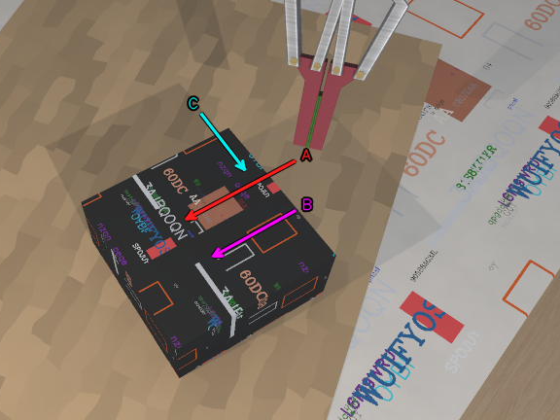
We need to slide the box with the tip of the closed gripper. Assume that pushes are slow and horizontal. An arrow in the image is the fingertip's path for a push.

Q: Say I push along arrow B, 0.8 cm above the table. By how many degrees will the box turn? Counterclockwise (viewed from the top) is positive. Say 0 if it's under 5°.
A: 0
